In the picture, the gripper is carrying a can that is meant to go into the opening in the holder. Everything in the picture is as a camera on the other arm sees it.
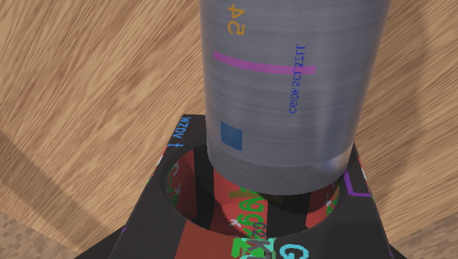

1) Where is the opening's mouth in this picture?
[251, 173]

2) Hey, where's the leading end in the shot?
[276, 153]

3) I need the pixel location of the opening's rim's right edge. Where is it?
[340, 179]

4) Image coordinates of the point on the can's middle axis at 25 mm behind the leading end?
[282, 91]

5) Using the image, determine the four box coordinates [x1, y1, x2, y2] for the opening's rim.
[166, 133, 340, 233]

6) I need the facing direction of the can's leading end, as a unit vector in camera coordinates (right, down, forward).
[0.03, 0.75, 0.66]

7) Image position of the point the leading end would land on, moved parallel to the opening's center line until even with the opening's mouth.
[275, 157]

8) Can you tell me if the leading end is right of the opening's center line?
Yes

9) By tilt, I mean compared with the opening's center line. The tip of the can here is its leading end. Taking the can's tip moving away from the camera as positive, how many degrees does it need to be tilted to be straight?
-5°

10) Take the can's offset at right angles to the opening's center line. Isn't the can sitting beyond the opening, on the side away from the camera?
Yes
